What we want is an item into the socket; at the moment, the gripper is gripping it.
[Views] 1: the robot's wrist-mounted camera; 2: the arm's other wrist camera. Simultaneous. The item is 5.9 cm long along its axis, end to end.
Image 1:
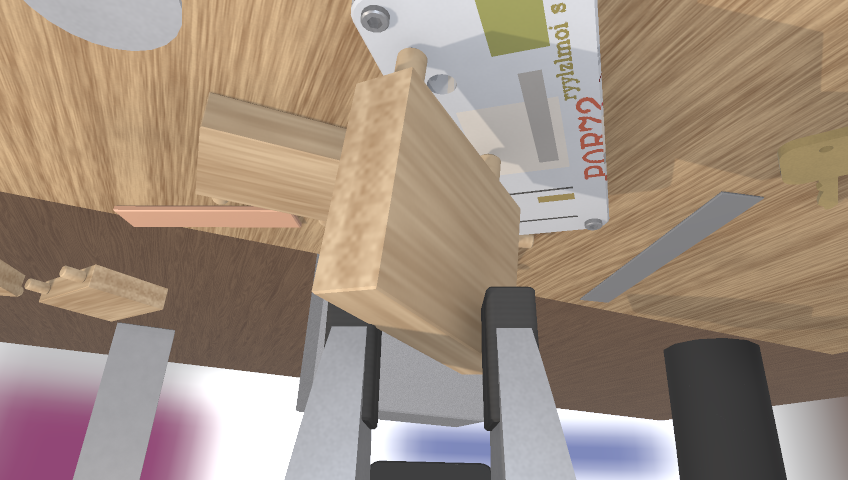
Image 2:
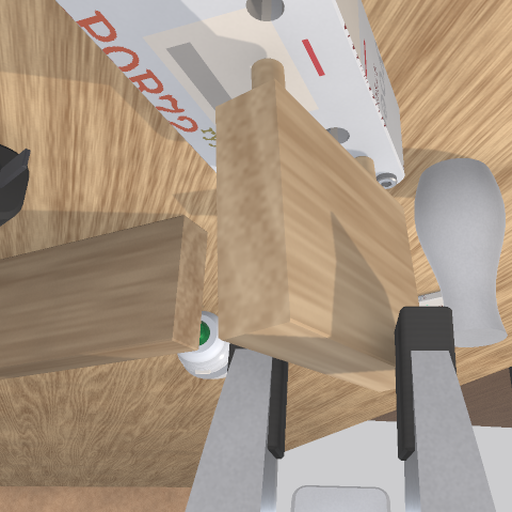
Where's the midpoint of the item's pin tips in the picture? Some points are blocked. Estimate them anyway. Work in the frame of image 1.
x=455, y=114
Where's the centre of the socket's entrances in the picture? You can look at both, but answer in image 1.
x=464, y=135
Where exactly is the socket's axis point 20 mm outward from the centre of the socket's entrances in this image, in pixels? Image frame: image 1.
x=462, y=199
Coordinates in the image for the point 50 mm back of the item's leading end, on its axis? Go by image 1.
x=433, y=298
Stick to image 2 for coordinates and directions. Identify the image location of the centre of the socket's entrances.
x=305, y=80
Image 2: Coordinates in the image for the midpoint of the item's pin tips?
x=319, y=120
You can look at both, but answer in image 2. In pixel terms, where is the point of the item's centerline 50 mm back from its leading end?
x=340, y=319
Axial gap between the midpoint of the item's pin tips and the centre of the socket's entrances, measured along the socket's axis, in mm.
1.9 mm
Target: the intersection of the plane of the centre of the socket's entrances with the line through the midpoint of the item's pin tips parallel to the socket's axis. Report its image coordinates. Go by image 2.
x=319, y=114
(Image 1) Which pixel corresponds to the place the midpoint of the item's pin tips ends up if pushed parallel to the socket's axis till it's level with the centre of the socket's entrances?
x=455, y=108
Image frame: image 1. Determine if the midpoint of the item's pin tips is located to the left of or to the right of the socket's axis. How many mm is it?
left, 2.5 mm
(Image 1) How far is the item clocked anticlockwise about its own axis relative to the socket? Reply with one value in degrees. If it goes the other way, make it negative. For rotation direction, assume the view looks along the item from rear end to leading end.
11.2
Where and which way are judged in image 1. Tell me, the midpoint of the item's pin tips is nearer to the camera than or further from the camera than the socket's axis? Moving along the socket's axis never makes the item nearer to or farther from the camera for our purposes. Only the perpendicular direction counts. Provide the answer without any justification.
nearer
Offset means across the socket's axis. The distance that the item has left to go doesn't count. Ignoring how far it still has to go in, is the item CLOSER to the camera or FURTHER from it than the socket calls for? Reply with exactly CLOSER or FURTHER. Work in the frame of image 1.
CLOSER
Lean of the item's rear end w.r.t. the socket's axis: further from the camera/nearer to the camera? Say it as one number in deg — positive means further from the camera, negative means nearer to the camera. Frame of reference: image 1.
-0.3
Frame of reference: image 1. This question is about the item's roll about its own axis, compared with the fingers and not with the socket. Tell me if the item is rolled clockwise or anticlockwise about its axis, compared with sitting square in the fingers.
anticlockwise
